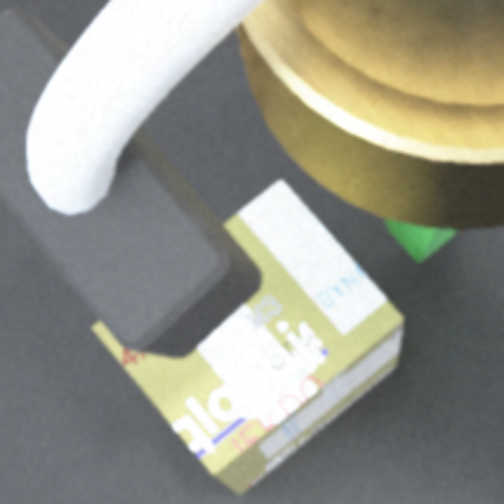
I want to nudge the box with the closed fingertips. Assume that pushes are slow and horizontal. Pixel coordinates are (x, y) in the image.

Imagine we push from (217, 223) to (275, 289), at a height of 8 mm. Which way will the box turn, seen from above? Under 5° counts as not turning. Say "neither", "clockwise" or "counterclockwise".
clockwise
